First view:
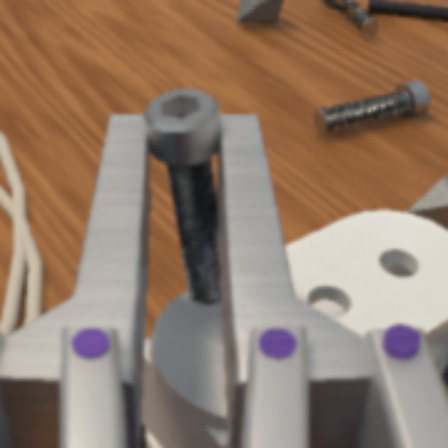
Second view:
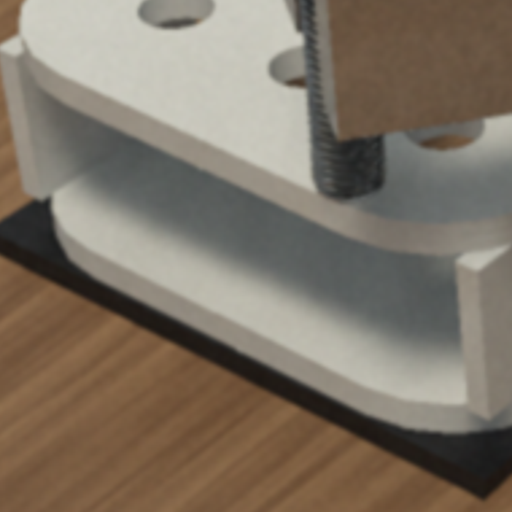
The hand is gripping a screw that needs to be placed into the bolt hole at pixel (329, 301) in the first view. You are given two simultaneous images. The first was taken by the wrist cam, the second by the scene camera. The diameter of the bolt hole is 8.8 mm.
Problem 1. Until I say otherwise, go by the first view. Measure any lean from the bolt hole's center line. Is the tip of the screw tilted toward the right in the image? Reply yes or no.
yes
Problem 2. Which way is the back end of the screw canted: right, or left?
It's canted left.
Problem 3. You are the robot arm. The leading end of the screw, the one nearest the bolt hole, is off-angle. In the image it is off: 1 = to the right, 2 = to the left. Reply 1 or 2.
1
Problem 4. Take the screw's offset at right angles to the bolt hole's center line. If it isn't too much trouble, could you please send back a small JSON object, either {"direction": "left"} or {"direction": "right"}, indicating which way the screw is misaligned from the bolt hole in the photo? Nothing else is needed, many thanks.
{"direction": "left"}
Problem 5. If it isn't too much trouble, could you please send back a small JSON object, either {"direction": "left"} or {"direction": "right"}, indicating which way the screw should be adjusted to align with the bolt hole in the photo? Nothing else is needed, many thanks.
{"direction": "right"}
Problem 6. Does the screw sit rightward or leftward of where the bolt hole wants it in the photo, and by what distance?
Leftward, 23.3 mm
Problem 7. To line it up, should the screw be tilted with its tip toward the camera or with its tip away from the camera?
Tilt it 2° with its tip toward the camera.
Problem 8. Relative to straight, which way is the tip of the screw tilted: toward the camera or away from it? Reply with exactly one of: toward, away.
away
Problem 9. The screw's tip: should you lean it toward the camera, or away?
toward
